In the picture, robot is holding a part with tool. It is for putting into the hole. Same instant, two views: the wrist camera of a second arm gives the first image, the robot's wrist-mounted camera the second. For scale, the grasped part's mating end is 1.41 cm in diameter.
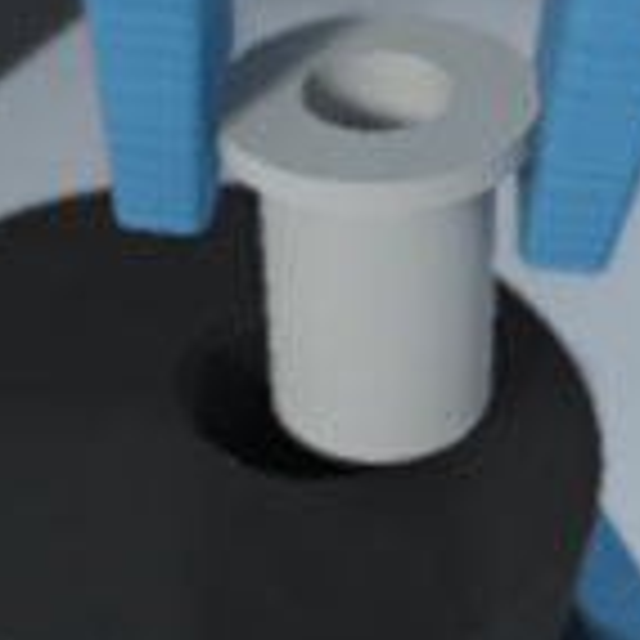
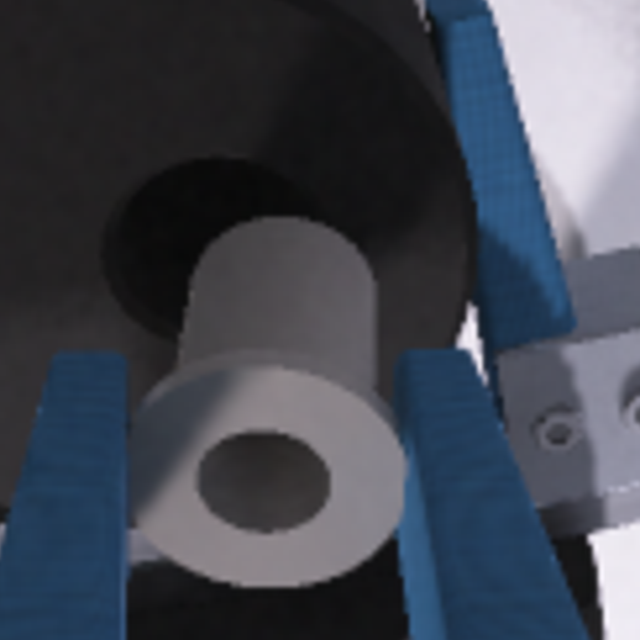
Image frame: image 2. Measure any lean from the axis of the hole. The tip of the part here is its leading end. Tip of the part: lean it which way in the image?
Left

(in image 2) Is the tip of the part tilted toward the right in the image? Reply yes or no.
yes

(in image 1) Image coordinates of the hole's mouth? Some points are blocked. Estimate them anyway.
[306, 387]

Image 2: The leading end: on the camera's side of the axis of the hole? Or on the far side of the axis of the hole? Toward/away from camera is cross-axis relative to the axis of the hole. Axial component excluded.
Far side

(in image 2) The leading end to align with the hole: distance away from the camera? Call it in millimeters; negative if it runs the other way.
-2.5

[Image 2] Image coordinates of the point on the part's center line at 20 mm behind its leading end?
[266, 456]

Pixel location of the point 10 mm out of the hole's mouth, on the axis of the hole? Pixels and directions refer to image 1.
[318, 272]

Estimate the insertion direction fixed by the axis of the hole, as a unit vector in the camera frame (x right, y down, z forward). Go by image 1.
[0.00, 0.89, 0.46]

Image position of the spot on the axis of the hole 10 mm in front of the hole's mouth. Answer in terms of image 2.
[220, 326]

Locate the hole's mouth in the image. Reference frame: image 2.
[217, 253]

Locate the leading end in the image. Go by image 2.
[283, 295]

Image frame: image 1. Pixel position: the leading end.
[381, 386]

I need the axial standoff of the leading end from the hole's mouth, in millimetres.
2.7 mm

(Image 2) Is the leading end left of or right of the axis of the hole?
Right

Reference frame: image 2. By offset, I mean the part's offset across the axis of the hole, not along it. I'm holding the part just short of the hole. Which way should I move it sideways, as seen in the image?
Left.

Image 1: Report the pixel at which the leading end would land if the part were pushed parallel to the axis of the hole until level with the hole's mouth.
[377, 415]

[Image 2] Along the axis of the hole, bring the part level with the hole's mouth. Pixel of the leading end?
[281, 276]
